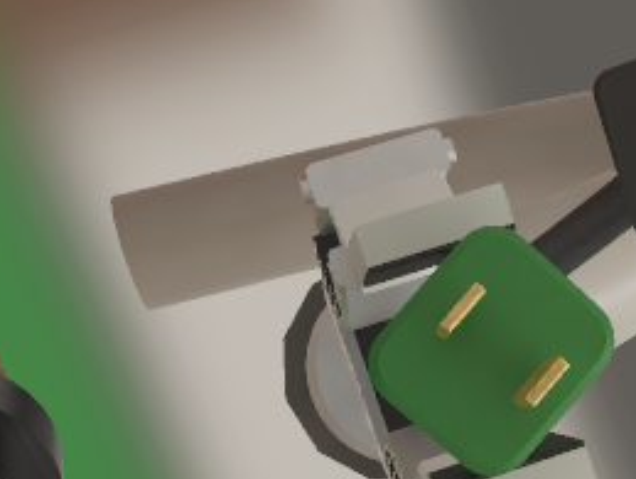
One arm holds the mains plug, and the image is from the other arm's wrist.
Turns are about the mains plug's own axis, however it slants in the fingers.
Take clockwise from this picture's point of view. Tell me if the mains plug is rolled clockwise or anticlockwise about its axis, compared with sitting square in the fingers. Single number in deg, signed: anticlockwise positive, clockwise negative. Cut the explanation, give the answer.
+31

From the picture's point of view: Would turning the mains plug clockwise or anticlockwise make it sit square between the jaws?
clockwise

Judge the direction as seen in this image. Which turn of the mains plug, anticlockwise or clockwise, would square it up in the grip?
clockwise
